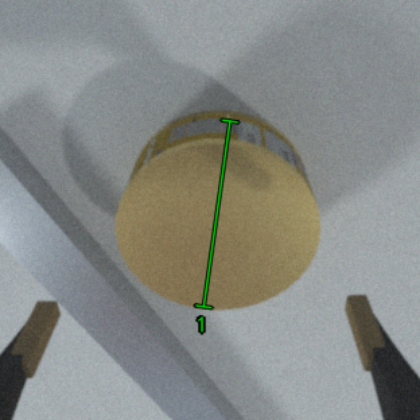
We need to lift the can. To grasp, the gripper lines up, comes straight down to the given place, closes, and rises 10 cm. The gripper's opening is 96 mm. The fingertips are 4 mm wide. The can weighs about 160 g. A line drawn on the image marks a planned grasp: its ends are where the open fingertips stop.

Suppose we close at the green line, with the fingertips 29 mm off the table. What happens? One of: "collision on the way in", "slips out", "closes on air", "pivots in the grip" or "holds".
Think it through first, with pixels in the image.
Open fingertips: [203, 306] and [230, 121]
Way in: clear.
The fingers overlap it by 6 mm from their tips.
Width at the pads: 84 mm
Once gripped, the pads press on it head-on.
Weight: about 160 g
Center of mass: [219, 212], 2 mm horizontally from the middle of where it's gripped
The pads can hold that.
Answer: holds
